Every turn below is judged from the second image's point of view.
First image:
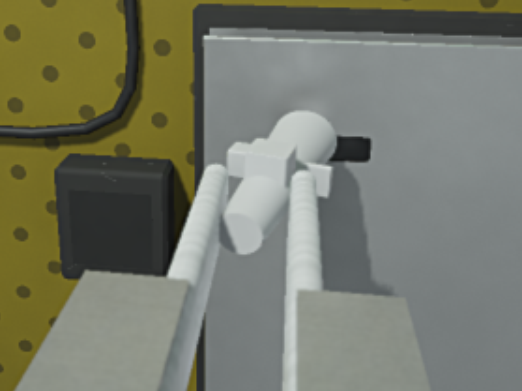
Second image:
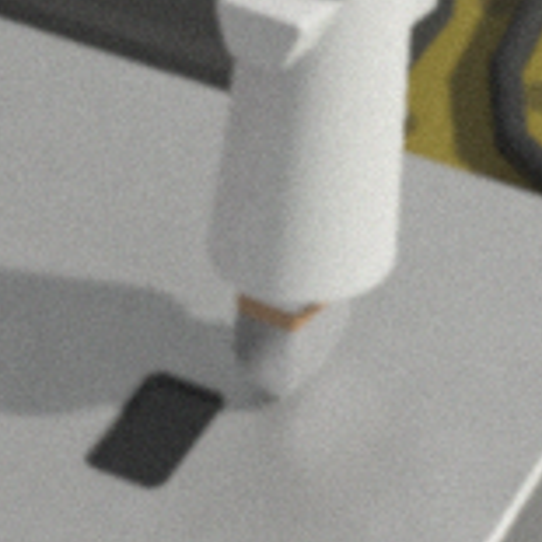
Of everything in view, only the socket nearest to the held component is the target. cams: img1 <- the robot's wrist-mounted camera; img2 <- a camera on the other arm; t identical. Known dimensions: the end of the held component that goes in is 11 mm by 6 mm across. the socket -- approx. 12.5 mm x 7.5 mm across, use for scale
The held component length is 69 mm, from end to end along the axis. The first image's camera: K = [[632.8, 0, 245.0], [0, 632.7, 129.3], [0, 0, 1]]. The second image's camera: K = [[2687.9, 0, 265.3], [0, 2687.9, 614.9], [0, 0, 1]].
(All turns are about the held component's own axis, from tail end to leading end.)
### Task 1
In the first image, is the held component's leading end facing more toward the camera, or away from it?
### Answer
Away
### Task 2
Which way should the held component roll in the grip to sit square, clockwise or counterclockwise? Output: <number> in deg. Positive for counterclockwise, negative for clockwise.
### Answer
0
